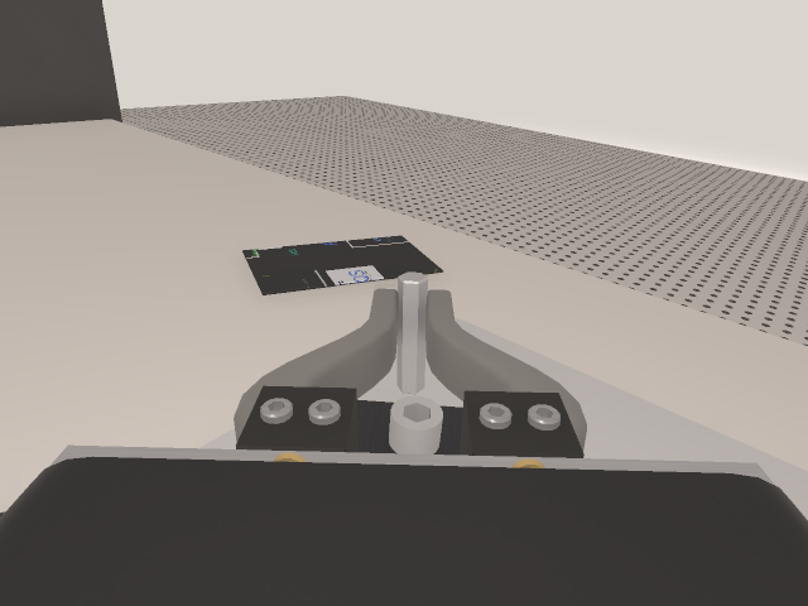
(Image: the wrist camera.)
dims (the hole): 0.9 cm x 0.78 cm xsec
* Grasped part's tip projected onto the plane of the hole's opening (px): (409, 403)
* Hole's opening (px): (417, 412)
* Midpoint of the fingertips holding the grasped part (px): (412, 307)

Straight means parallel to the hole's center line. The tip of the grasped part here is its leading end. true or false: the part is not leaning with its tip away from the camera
true

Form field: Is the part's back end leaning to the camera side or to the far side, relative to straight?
The back end leans 2° to the far side.

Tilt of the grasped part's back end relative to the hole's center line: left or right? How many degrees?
3° left

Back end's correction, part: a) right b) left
a

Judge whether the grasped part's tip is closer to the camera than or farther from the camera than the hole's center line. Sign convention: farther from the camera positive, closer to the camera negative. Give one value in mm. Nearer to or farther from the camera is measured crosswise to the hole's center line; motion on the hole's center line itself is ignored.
4
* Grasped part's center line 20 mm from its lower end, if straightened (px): (416, 328)

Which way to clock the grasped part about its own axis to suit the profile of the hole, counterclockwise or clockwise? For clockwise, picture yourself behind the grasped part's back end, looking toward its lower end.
Clockwise

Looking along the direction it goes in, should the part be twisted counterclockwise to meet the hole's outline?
No.
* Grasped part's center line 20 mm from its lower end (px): (411, 327)
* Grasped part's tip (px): (410, 387)
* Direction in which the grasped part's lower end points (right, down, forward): [-0.01, 0.90, 0.43]
